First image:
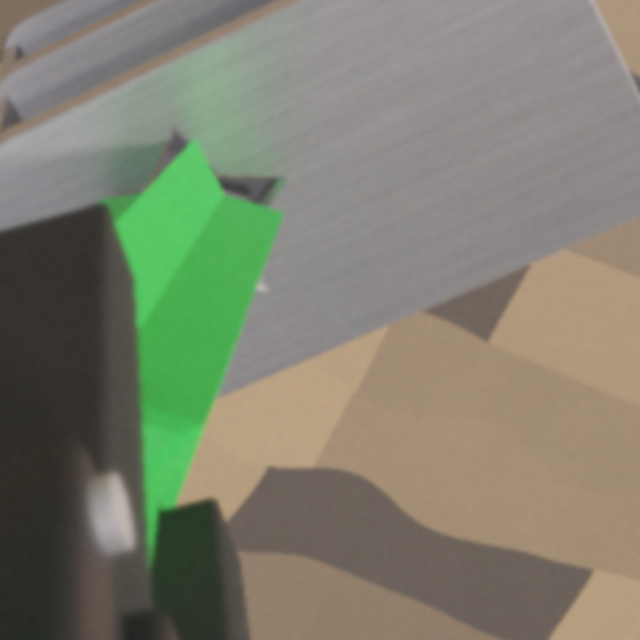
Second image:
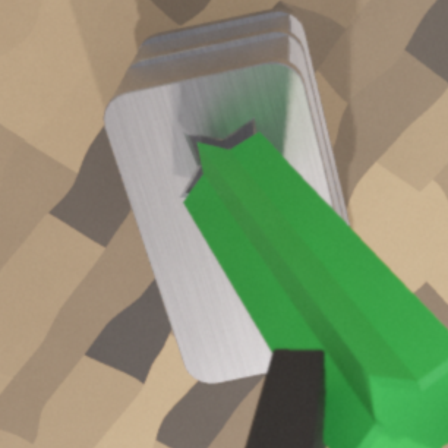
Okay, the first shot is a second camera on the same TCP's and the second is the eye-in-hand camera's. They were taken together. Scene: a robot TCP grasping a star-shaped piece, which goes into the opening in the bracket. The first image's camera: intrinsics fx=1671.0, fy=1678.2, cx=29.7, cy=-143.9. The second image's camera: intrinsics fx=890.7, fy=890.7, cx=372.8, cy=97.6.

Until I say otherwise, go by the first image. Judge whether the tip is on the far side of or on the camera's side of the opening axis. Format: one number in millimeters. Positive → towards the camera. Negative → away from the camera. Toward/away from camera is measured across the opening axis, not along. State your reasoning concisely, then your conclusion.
The first image: tip at (192, 234), opening at (191, 222)
The second image: tip at (230, 175), opening at (231, 169)
Let g be the gap along the axis, d the offset away from the first image's camera, and s the offset to the right in the first image
s ≈ 0.1 mm
In the first image it looks 1.9 mm out along the axis: 0.48 g + 0.88 d = 1.9
In the second image it looks 0.2 mm across the axis (right is positive): -1.0 d - 0.03 s = 0.2
Solving: g = 4.3 mm, d = -0.2 mm
=> 0.2
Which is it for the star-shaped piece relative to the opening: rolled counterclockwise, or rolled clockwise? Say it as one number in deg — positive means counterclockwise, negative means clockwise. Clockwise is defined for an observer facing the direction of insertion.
-11
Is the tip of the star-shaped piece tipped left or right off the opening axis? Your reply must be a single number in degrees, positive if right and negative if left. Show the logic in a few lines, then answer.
Tip at (192, 234)
50 mm back along its center line: (148, 300)
If it were straight, that would be at (200, 420)
The difference has a component of 46.3 px left
At about 7.52 px/mm, that's 46.3 / 7.52 = 6.2 mm
Its rear end leans asin(6.2 / 50) = 7° that way, so its tip points right
=> 7
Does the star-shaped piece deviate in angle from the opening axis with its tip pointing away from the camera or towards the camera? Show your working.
Tip at (192, 234)
50 mm back along its center line: (148, 300)
If it were straight, that would be at (200, 420)
The difference has a component of 107.1 px towards the camera
At about 6.61 px/mm, that's 107.1 / 6.61 = 16.2 mm
Its rear end leans asin(16.2 / 50) = 19° that way, so its tip points away from the camera
=> Away
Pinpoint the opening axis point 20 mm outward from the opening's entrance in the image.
(194, 286)
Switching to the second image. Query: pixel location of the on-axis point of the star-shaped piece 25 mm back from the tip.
(256, 209)
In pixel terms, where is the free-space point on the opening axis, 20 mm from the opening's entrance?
(225, 200)
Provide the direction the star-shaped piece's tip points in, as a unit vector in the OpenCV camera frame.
[-0.41, -0.29, 0.86]
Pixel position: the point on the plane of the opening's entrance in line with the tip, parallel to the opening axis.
(231, 169)
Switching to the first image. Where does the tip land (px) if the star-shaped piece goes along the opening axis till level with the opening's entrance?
(191, 221)
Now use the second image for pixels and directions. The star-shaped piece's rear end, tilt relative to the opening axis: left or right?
Right
